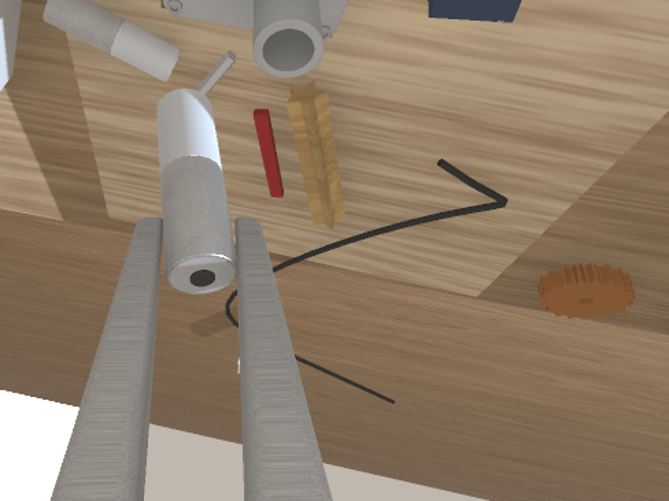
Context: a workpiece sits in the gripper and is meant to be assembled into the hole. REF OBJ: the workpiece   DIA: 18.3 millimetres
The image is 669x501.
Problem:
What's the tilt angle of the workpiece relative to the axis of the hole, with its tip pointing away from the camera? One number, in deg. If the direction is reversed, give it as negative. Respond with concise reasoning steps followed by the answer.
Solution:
If it were straight, the workpiece would be seen about 45° from end-on
It's seen about 39° from end-on
Its rear end leans 45 - 39 = 6° closer to the camera, so its tip points farther from the camera
Answer: 6
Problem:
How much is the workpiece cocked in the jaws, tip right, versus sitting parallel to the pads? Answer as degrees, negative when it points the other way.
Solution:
-6
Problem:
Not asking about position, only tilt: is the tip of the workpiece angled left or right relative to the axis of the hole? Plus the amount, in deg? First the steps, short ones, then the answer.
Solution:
Tip at (184, 110)
50 mm back along its center line: (197, 228)
If it were straight, that would be at (168, 238)
The difference has a component of 29.3 px right
At about 3.67 px/mm, that's 29.3 / 3.67 = 8.0 mm
Its rear end leans asin(8.0 / 50) = 9° that way, so its tip points left
Answer: left, 9 degrees
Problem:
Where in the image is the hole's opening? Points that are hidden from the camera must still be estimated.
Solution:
(288, 51)
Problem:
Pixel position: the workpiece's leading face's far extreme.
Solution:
(186, 130)
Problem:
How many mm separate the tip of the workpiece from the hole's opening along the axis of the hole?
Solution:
31.7 mm
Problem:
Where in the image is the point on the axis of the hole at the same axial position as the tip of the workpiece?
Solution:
(291, 112)
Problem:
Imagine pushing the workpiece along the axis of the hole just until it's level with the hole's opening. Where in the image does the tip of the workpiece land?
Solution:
(191, 49)
